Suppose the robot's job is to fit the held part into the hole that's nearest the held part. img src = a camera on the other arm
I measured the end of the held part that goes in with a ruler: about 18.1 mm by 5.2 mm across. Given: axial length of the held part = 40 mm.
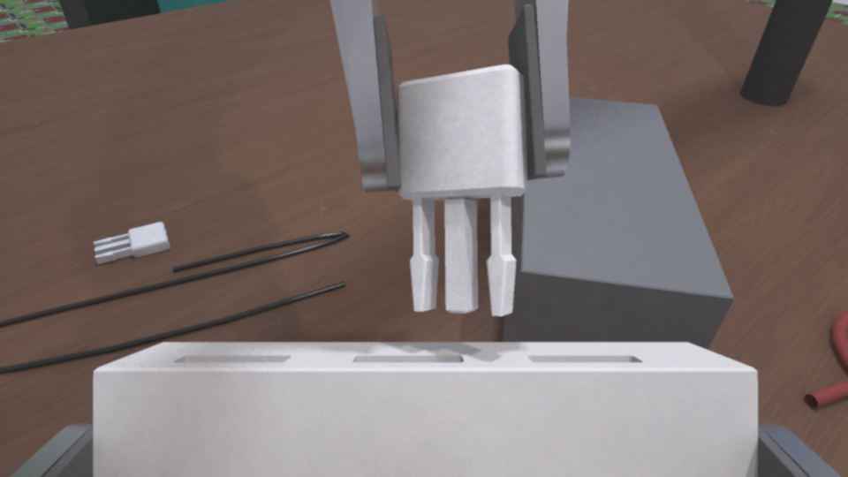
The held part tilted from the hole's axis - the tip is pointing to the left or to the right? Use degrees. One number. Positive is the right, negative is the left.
+1

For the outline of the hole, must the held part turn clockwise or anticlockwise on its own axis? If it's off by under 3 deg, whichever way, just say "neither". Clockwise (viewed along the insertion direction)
anticlockwise

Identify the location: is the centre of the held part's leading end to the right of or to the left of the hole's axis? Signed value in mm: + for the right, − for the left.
+9.1

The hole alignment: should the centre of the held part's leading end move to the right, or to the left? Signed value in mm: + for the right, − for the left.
-9.1

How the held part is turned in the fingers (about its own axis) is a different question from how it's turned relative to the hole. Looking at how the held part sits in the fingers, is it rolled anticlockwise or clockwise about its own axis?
clockwise

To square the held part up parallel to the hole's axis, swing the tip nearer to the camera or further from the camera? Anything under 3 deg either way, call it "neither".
neither

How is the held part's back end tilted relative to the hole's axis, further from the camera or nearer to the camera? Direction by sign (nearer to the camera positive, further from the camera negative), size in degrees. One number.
0

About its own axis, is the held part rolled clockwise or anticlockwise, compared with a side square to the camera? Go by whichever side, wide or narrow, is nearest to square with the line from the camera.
clockwise

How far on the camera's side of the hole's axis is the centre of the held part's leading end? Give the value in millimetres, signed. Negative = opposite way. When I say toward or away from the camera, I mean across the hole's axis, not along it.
-1.1
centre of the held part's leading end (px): (462, 311)
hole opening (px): (408, 358)
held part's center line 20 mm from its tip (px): (460, 194)
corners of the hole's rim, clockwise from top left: (356, 355), (462, 355), (464, 362), (351, 362)
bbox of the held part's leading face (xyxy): [413, 307, 512, 316]
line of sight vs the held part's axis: 83 deg
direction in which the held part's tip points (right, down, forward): [0.01, 1.00, -0.01]
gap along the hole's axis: 7.9 mm
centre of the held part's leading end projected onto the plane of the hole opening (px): (462, 357)
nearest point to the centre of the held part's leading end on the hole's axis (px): (408, 312)
